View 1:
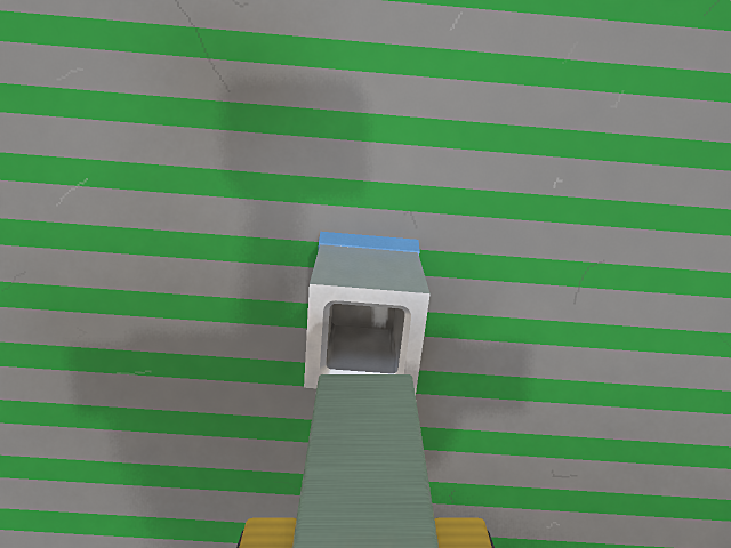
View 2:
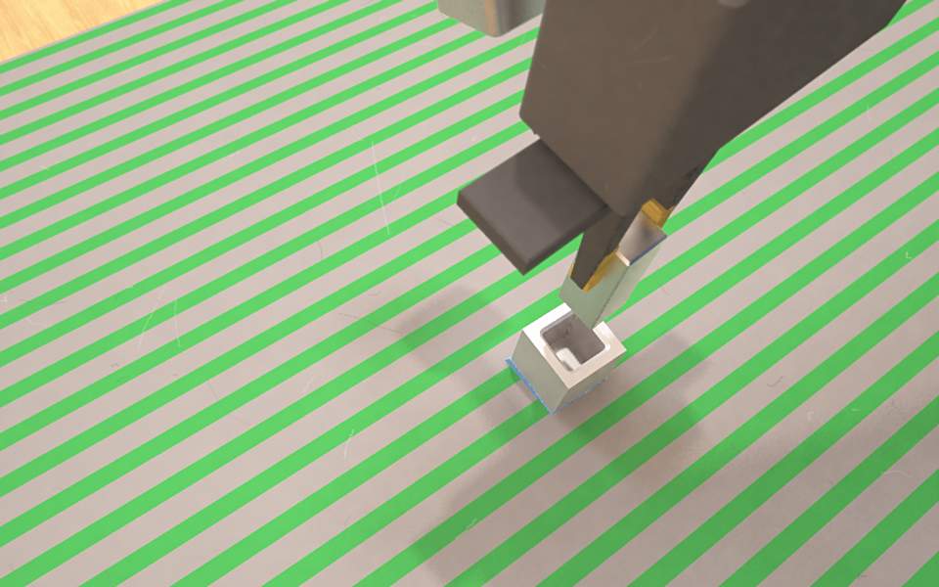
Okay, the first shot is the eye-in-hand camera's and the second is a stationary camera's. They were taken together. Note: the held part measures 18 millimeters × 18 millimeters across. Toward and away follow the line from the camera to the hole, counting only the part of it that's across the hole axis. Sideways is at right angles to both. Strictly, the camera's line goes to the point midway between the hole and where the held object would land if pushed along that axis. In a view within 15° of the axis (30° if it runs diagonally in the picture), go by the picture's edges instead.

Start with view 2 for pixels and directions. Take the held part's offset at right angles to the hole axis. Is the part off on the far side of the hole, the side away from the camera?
Yes

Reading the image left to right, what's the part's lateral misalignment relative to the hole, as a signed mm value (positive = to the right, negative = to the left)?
-2 mm

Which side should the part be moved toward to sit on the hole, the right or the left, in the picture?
right

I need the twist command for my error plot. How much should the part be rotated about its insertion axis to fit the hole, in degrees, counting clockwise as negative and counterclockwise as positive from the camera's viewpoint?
-5°

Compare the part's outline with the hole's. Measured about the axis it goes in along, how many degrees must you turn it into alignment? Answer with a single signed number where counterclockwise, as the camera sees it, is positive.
-5 degrees

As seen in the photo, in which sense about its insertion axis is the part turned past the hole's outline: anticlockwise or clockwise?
anticlockwise
